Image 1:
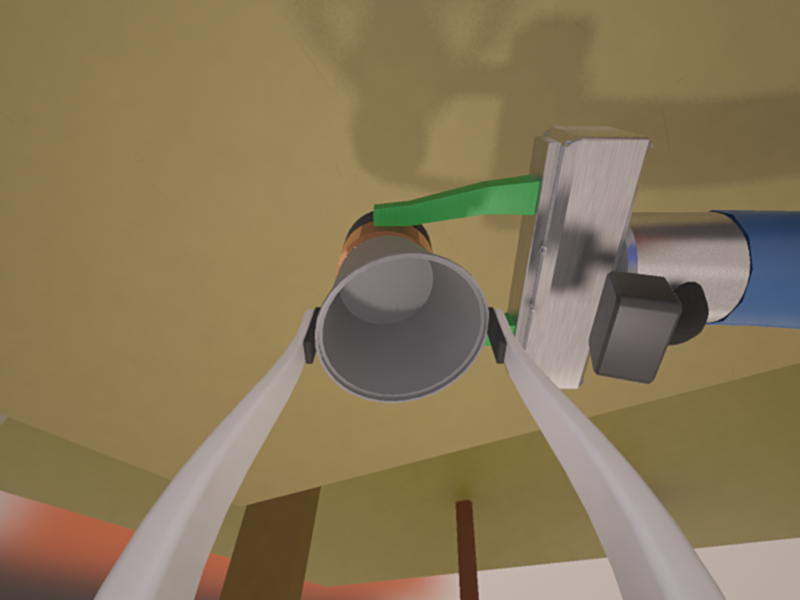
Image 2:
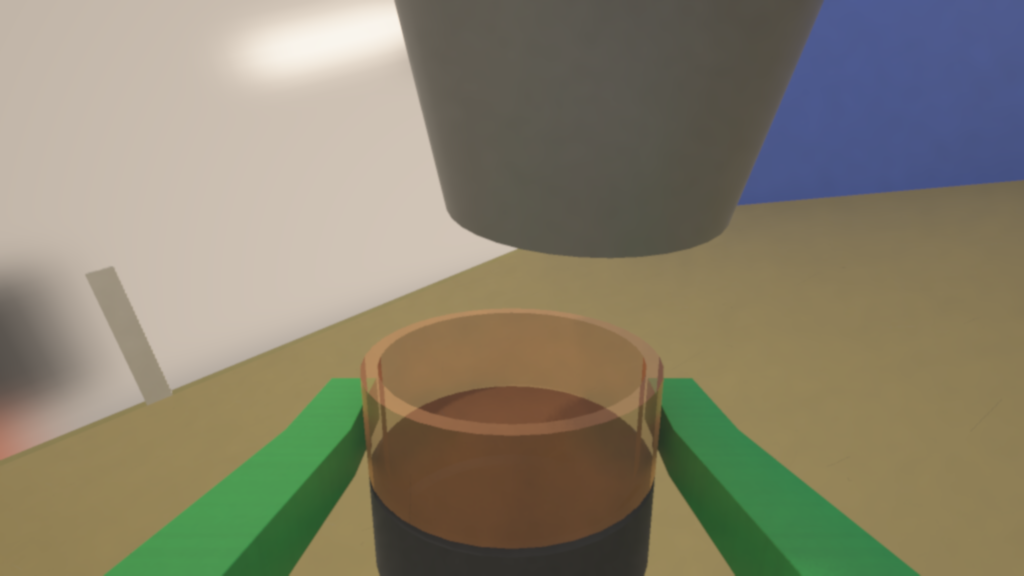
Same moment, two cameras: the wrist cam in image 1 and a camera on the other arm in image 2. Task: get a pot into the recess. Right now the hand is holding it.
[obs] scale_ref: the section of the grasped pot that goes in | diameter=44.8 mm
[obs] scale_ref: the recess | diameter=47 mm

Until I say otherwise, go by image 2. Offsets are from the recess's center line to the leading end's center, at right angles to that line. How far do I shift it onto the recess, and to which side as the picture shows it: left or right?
11.8 mm to the left
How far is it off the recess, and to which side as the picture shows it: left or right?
11.8 mm to the right
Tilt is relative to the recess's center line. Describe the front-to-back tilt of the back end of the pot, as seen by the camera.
Leaning toward the camera
